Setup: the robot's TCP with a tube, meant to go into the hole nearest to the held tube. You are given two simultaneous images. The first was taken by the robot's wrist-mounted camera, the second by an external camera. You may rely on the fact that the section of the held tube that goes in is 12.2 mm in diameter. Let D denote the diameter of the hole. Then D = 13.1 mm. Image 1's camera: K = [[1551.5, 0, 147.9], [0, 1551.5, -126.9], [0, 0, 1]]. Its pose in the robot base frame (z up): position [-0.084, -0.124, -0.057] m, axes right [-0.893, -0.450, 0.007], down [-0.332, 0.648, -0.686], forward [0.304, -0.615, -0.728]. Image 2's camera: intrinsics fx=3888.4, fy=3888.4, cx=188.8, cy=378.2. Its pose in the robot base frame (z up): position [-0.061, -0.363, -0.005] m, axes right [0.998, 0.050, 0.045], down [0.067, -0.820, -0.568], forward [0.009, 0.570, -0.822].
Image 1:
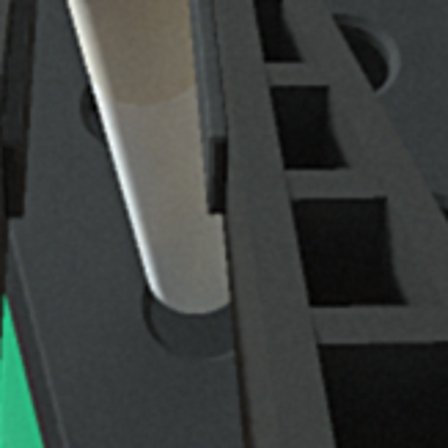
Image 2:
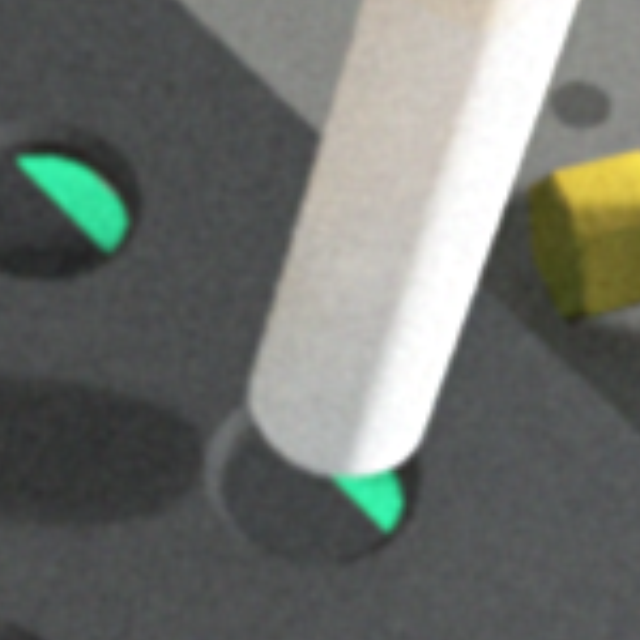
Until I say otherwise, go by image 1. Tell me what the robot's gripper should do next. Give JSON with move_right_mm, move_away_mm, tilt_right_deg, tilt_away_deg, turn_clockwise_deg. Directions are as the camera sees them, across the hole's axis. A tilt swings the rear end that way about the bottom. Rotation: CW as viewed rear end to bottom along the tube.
{"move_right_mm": 0.8, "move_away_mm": -0.3, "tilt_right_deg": 8, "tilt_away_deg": 1, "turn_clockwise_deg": 0}
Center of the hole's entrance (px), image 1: (202, 304)
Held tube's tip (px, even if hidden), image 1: (198, 270)
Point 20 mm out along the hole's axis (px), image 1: (208, 220)
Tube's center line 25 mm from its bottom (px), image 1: (172, 160)
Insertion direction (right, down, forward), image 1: [-0.01, 0.69, 0.73]
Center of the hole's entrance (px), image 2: (312, 474)
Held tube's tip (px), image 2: (332, 413)
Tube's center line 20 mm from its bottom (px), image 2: (393, 226)
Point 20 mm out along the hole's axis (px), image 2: (334, 310)
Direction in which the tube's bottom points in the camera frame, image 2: [-0.17, 0.62, 0.77]
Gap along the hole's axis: 8 mm
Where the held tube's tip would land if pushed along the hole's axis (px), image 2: (324, 474)
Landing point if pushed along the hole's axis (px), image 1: (196, 302)
